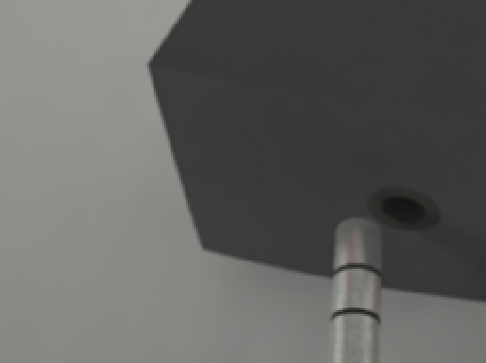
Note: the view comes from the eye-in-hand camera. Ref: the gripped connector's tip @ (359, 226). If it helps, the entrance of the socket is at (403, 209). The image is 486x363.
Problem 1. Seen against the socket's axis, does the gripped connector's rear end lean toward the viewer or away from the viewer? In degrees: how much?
3.7° toward
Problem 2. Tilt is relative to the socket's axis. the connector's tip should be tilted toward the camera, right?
yes
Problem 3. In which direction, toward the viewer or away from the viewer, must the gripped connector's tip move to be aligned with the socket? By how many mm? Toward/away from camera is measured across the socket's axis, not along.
3.7 mm away
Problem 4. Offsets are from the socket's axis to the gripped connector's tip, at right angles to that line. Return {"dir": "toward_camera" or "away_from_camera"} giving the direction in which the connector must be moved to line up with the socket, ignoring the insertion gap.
{"dir": "away_from_camera"}
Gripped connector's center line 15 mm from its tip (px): (355, 310)
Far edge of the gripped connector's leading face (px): (357, 234)
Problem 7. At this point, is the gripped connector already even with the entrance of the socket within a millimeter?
No
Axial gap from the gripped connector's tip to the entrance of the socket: 7.8 mm
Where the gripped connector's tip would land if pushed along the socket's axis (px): (372, 187)
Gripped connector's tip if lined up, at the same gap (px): (392, 249)
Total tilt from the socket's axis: 12.6°
